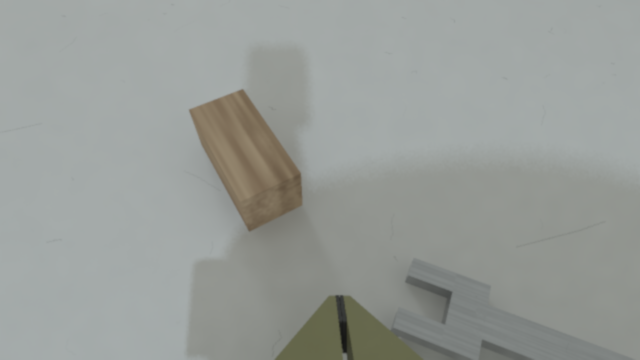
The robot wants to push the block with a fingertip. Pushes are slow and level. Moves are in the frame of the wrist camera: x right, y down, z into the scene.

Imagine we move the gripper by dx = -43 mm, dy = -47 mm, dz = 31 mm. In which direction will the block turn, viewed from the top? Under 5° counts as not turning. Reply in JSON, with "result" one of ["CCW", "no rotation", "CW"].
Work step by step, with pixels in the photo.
The push goes from (339, 309) to (249, 195).
In the photo, it goes mostly up.
The center of mass is at (245, 157).
The push's line passes left of the center of mass.
Pushing up, left of the center of mass, turns it clockwise.
Answer: {"result": "CW"}
